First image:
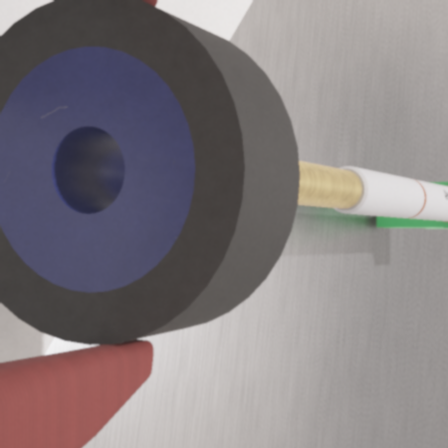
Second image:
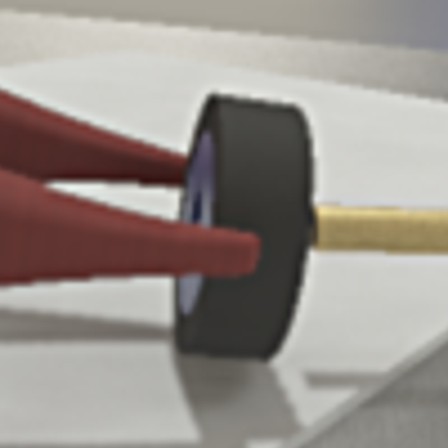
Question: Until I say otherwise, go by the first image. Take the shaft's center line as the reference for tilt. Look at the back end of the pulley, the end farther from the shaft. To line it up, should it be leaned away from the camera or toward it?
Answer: Away
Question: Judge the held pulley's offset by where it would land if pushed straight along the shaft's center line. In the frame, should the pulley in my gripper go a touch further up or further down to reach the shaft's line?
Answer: up
